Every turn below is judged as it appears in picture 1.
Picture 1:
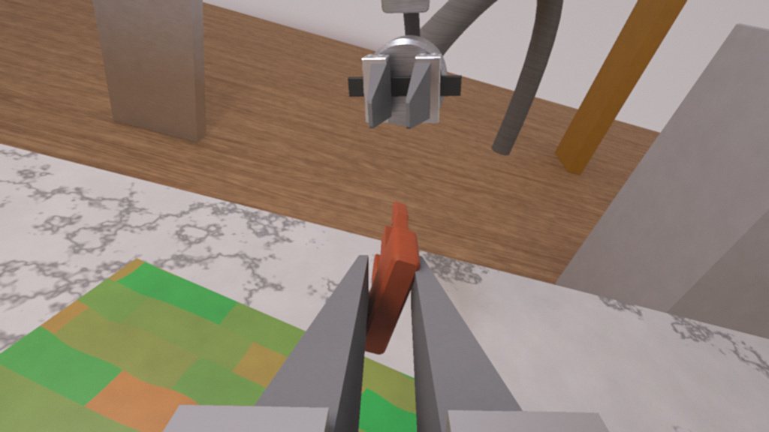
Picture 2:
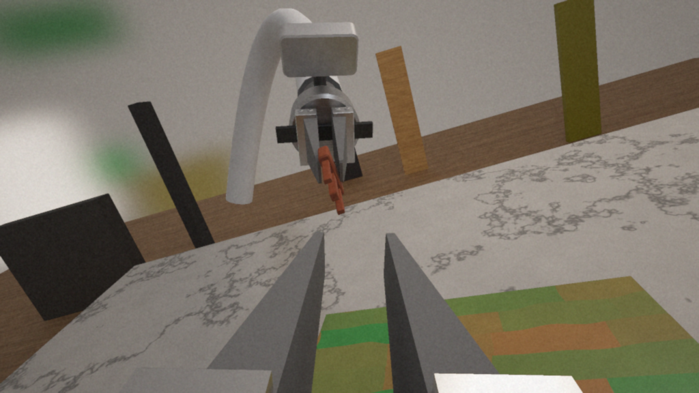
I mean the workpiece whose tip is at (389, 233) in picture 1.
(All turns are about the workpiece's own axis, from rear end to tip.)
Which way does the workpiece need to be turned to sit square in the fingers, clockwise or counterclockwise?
Counterclockwise
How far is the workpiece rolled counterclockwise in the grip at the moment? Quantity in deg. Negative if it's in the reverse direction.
-17
